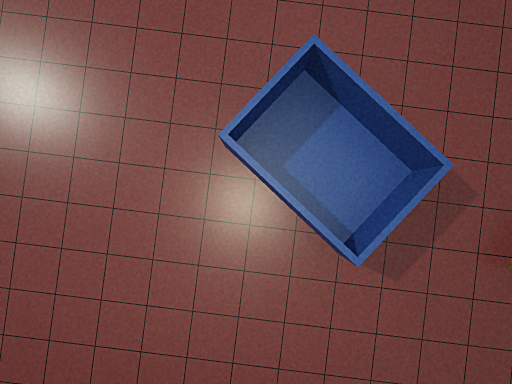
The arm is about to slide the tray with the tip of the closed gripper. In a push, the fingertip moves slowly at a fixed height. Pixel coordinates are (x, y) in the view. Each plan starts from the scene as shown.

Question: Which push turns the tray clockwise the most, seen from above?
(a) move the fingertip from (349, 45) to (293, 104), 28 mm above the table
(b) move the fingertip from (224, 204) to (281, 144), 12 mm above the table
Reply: (b)

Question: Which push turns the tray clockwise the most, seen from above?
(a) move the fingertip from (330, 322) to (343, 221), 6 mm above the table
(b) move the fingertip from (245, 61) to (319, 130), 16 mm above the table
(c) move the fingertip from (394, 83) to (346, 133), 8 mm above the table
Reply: (b)
